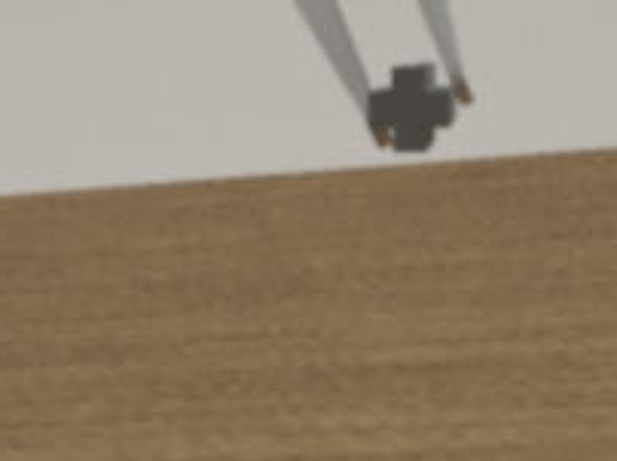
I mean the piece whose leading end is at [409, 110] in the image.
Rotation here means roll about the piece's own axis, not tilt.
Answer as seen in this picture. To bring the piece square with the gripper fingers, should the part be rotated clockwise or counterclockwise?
counterclockwise
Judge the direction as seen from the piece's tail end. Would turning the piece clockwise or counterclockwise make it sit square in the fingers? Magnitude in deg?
clockwise, 25°
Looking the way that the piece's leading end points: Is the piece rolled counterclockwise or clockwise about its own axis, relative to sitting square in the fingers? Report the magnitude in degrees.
counterclockwise, 25°
